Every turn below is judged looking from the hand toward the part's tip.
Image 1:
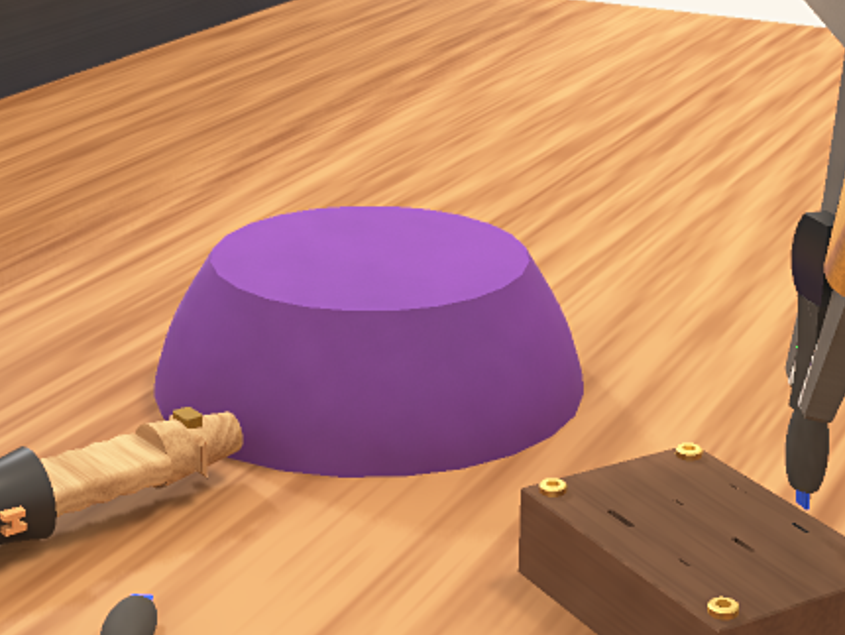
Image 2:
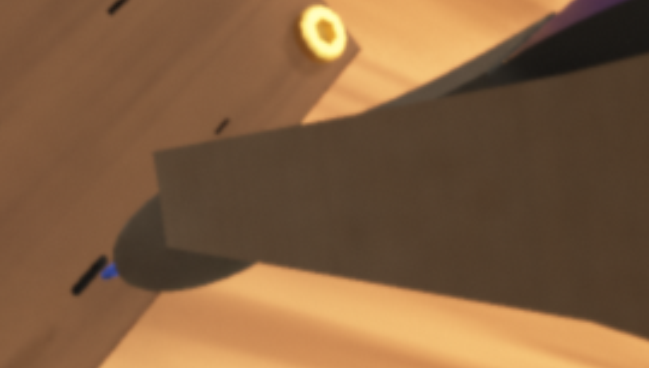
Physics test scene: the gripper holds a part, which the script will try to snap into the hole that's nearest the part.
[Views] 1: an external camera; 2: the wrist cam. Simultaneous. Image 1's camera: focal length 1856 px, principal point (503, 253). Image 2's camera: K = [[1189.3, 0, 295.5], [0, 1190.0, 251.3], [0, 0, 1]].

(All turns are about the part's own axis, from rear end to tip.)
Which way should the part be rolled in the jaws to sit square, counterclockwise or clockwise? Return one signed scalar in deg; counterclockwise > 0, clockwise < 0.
-22
